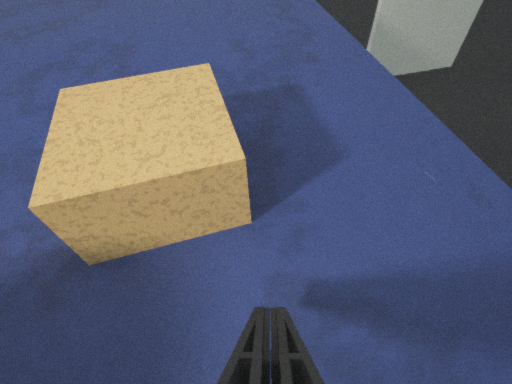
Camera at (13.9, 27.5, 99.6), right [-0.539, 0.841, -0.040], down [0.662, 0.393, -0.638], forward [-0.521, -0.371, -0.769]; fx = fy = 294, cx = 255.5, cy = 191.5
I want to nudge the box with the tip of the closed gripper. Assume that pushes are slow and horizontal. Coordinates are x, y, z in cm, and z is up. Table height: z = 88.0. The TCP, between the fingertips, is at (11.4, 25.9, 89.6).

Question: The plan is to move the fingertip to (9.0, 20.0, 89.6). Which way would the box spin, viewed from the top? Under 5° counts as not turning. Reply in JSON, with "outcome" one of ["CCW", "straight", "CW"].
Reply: {"outcome": "straight"}

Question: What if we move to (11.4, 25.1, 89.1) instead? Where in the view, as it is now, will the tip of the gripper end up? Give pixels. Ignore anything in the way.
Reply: (251, 309)

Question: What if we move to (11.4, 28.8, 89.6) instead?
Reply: (354, 371)

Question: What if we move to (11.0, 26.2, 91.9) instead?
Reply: (287, 284)
